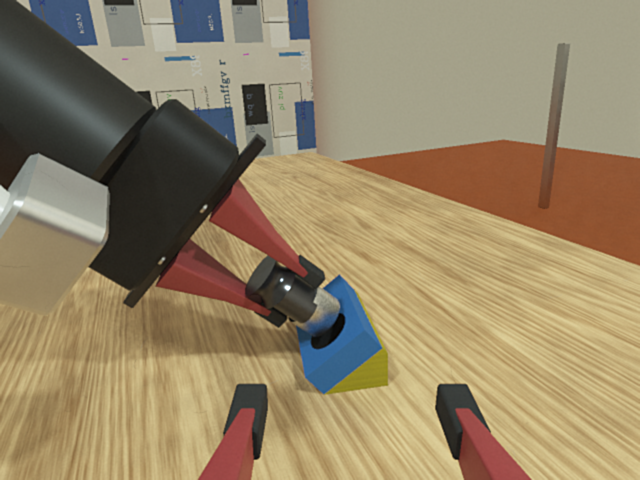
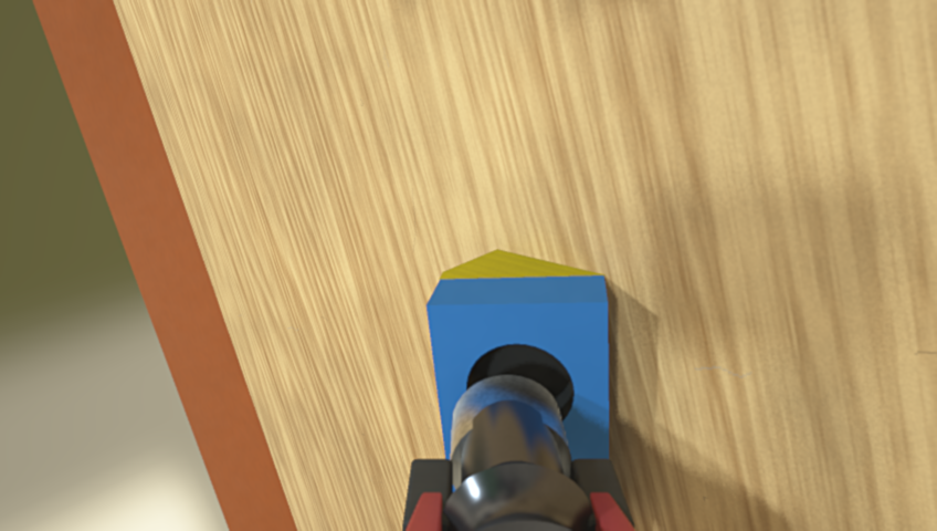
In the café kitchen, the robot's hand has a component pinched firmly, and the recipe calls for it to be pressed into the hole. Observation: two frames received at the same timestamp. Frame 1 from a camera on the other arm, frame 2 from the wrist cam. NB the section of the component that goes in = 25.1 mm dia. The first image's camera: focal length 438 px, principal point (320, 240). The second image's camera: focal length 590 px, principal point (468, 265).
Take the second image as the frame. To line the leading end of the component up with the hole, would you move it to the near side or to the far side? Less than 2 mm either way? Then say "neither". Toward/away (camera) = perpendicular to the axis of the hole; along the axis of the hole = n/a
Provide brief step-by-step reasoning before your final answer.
The second image: tip at (506, 420), hole at (519, 391)
The first image: tip at (325, 317), hole at (327, 330)
Let g be the gap along the axis, d the offset away from the second image's camera, and s the offset to the right in the second image
s ≈ -2.1 mm
In the second image it looks 7.0 mm out along the axis: 0.55 g + 0.83 d + 0.01 s = 7.0
In the first image it looks 5.9 mm out along the axis: 0.87 g + 0.44 d + 0.22 s = 5.9
Solving: g = 4.6 mm, d = 5.4 mm
So: near side
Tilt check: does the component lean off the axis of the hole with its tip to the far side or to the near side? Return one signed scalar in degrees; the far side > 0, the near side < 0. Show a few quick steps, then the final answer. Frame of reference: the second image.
Tip at (506, 420)
30 mm back along its center line: (515, 513)
If it were straight, that would be at (489, 517)
The difference has a component of 7.3 px to the near side
At about 4.17 px/mm, that's 7.3 / 4.17 = 1.8 mm
Its tail end leans asin(1.8 / 30) = 3° that way, so its tip points to the far side
So: 3
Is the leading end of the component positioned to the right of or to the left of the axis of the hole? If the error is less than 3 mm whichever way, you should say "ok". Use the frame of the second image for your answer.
ok
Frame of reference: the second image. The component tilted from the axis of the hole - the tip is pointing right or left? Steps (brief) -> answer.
Tip at (506, 420)
30 mm back along its center line: (515, 513)
If it were straight, that would be at (489, 517)
The difference has a component of 25.3 px right
At about 5.45 px/mm, that's 25.3 / 5.45 = 4.6 mm
Its tail end leans asin(4.6 / 30) = 9° that way, so its tip points left
So: left
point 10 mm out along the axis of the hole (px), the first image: (316, 319)
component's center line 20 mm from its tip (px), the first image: (298, 299)
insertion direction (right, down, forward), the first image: [0.64, 0.69, 0.35]
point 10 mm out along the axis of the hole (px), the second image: (515, 416)
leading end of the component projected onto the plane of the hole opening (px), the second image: (508, 409)
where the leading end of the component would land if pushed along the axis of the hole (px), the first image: (330, 322)
